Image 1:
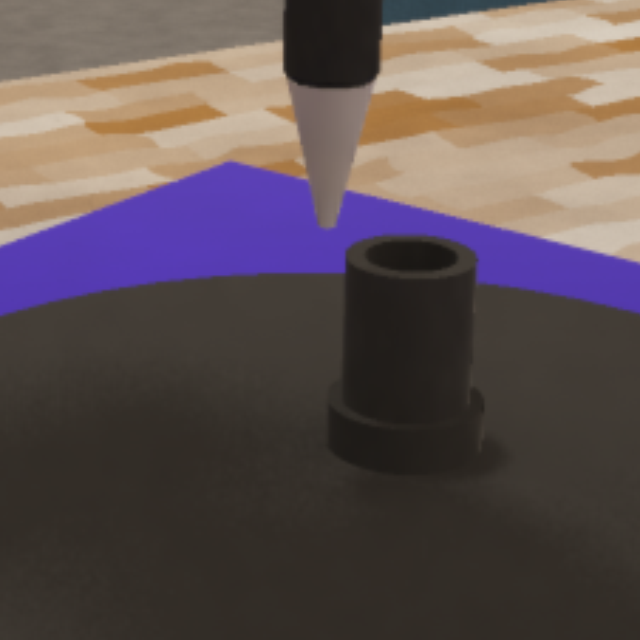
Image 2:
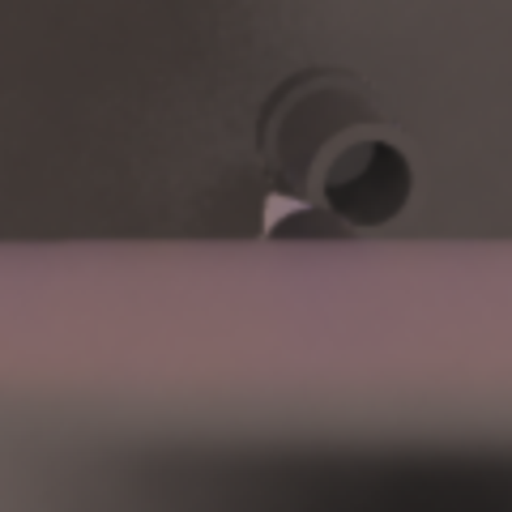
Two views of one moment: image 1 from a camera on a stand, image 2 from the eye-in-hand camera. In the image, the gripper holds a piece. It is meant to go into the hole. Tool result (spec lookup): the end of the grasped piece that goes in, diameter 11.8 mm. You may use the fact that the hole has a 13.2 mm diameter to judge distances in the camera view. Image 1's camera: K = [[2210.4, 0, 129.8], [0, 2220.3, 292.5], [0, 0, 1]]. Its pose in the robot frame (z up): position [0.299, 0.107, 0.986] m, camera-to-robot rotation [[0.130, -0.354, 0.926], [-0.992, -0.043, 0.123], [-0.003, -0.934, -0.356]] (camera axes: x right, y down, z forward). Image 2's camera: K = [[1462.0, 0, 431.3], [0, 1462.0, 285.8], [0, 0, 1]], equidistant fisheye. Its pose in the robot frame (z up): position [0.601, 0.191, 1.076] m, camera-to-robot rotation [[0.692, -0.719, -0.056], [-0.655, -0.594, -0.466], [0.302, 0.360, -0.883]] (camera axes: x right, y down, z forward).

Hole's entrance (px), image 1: (411, 255)
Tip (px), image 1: (326, 225)
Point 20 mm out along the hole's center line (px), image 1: (417, 118)
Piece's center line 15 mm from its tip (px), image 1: (329, 118)
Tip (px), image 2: (274, 202)
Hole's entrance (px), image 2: (368, 184)
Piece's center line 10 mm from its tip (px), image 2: (289, 226)
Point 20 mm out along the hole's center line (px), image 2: (408, 228)
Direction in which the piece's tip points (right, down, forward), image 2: [-0.30, -0.36, 0.88]
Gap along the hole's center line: 7.6 mm
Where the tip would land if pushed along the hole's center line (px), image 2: (263, 186)
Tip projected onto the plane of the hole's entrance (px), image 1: (325, 278)
